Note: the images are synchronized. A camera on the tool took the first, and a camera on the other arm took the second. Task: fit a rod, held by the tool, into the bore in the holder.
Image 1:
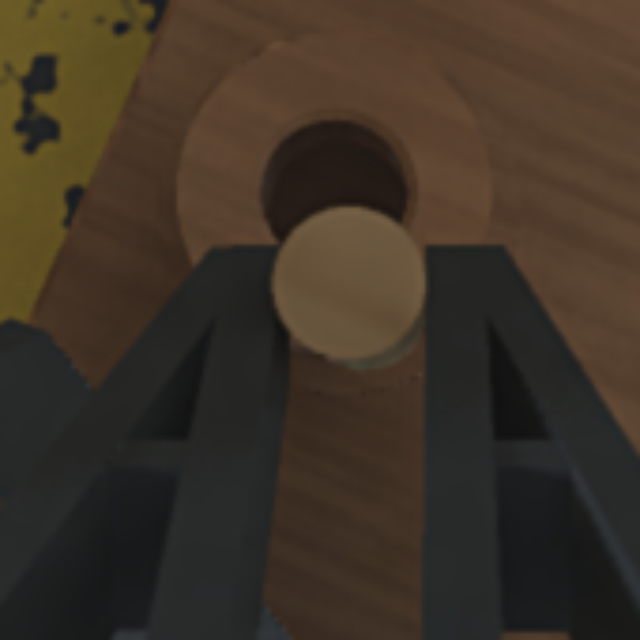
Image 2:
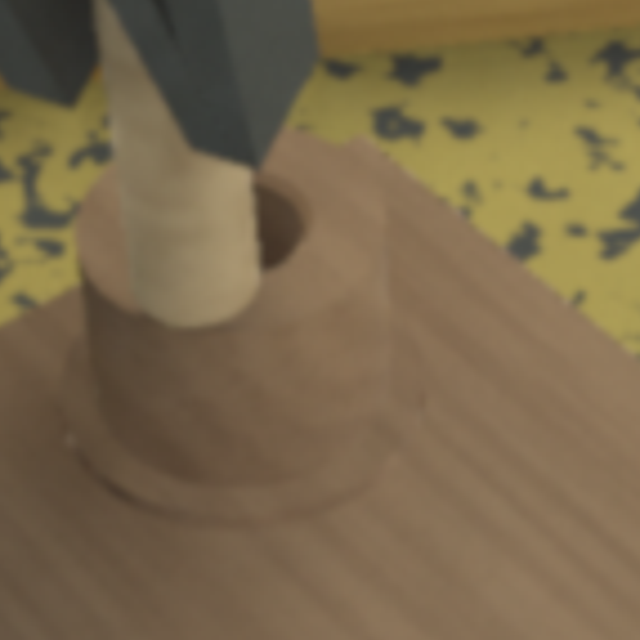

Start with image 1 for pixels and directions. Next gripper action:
Shift the rod 1.7 mm left and 6.3 mm up in the image. Then slide it straight in.

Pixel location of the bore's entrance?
(333, 192)

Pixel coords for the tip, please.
(365, 307)

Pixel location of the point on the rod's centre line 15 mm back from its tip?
(357, 296)

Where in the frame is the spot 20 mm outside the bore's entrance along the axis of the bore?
(321, 151)

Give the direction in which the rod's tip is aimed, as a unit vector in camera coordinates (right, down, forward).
[0.08, 0.01, 1.00]

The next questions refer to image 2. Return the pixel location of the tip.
(195, 280)

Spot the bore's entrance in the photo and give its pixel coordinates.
(229, 222)

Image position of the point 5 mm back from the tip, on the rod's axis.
(187, 210)

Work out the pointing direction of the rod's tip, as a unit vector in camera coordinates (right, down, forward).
[0.07, 0.72, 0.70]

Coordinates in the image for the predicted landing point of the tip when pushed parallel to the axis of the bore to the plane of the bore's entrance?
(198, 304)

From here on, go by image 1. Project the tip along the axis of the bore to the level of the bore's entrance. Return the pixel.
(365, 309)

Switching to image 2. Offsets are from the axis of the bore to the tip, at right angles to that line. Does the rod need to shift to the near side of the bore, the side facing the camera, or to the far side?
far

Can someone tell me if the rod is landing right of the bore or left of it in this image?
It's landing left of it.

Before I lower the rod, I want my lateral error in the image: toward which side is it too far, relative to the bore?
The left.
